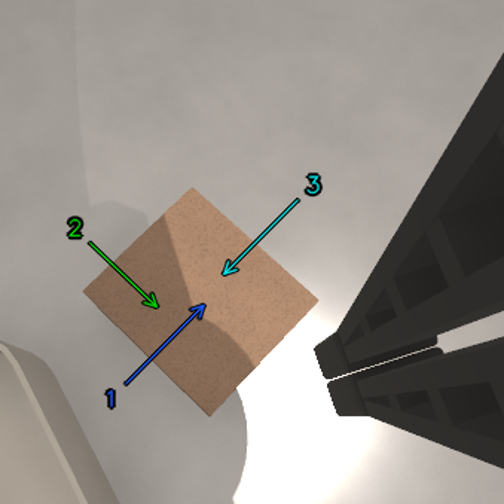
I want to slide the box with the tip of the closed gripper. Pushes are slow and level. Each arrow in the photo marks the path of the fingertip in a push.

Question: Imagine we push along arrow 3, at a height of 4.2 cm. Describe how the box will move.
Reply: It slides along with almost no turn.
